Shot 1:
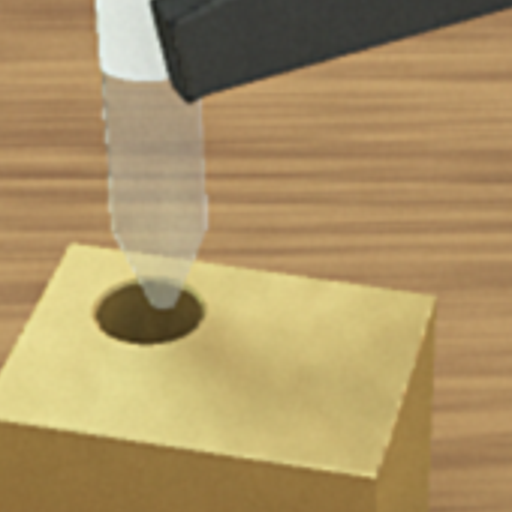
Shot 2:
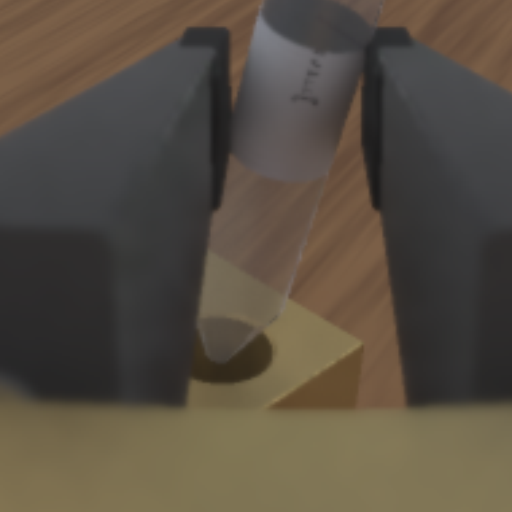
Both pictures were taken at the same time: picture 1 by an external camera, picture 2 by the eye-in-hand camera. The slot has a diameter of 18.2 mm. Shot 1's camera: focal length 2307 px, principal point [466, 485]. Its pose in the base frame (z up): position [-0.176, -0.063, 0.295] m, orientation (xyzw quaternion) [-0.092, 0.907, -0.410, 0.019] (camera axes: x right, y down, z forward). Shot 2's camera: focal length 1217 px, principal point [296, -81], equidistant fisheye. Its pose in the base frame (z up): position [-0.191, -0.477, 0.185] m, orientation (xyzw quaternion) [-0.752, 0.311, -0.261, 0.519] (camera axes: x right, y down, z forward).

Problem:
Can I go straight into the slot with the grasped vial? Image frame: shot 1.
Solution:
No. Swing the grasped vial's rear end 11° to the near side, pivoting on its tip. Shift the grasped vial 2.5 mm left and 1.0 mm to the near side. Then slide it straight in.

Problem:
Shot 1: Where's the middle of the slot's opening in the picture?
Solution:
[149, 310]

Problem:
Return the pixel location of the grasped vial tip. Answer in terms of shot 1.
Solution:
[163, 303]

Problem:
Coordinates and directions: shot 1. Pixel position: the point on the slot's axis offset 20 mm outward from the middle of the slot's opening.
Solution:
[143, 214]

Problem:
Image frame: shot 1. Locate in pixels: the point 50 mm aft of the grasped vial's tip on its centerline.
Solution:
[148, 24]

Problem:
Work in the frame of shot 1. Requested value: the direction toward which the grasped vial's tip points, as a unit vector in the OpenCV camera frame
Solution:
[-0.02, 0.86, 0.51]

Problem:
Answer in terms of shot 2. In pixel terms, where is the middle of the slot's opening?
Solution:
[219, 346]

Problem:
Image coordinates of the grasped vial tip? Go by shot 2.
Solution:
[217, 354]

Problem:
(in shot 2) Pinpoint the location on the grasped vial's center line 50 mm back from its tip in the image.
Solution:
[290, 111]

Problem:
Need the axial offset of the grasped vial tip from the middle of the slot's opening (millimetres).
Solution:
0.5 mm

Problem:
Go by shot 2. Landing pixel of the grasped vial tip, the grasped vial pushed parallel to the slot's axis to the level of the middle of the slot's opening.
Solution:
[217, 356]

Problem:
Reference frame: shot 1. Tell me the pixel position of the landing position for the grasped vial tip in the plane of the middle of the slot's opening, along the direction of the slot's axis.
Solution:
[163, 305]

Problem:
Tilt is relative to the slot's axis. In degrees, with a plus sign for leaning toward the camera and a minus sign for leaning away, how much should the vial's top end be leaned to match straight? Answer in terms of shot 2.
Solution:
-5°

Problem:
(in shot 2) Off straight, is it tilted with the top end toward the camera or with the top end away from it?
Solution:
Top toward
